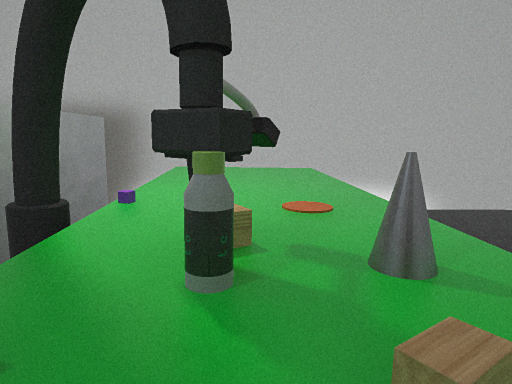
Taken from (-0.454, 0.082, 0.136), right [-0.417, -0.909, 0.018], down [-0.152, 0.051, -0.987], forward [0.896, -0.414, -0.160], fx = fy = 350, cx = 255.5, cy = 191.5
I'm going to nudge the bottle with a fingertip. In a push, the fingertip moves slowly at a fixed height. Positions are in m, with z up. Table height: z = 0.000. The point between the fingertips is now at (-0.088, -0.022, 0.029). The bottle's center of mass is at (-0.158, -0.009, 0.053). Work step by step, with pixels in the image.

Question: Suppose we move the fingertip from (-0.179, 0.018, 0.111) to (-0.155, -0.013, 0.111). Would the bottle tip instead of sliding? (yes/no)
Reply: Center of mass: (209, 227)
Path: (184, 166) to (212, 163)
The push is 0.111 m up, and the edge of the base is 0.022 m past the center of mass.
Tipping takes table friction over about 0.2, and most tables have more.
Answer: yes
